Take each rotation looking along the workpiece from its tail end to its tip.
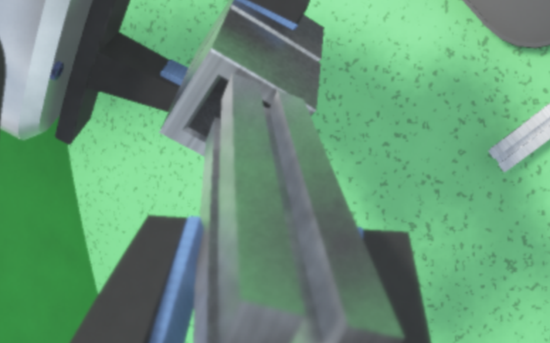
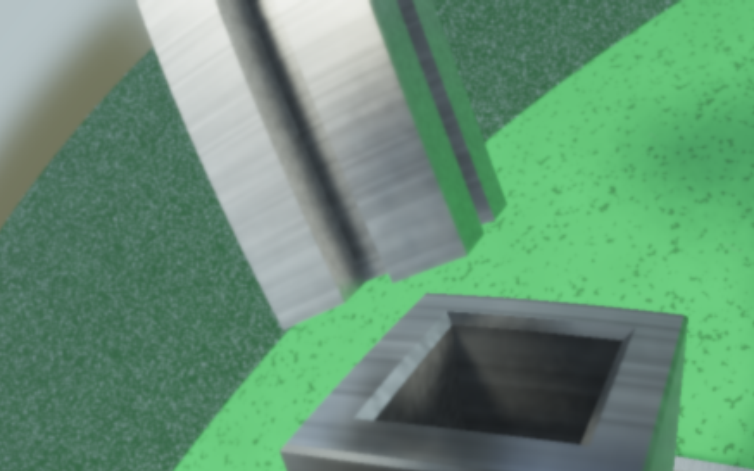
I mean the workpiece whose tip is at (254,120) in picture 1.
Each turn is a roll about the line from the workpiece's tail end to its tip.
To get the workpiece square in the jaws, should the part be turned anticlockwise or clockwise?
anticlockwise

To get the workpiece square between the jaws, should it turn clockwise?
no

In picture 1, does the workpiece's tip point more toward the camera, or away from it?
away
